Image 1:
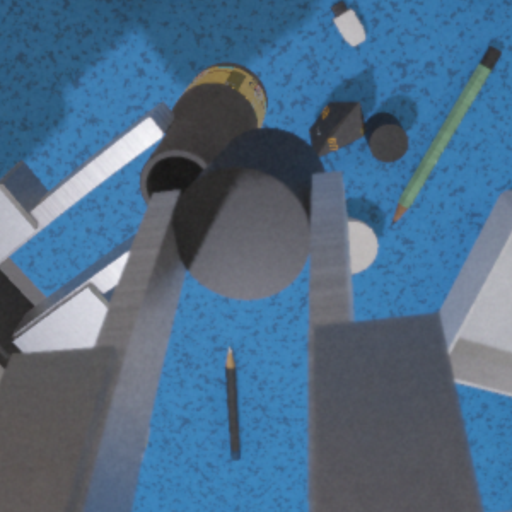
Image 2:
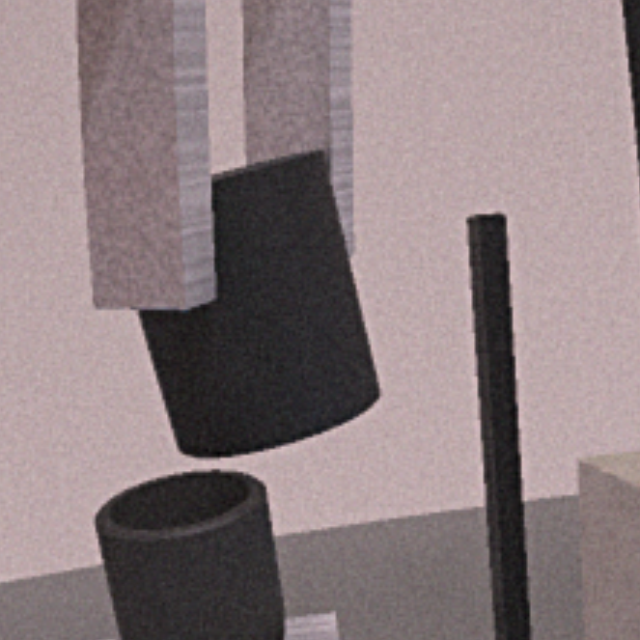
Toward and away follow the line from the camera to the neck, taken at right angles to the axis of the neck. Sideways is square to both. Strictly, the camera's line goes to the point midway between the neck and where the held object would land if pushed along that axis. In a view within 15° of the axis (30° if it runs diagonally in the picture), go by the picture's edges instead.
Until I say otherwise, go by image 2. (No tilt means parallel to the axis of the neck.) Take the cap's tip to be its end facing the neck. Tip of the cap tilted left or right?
Right
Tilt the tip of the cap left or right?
Left
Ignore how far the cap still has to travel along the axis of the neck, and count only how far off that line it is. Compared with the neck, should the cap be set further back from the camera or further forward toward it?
Further forward
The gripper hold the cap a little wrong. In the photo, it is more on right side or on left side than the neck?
Right side
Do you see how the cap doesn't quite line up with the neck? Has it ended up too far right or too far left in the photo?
It's ended up too far right.
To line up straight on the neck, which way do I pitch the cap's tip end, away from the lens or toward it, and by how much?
Away from the lens, 3.3°
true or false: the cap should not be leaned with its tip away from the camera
false
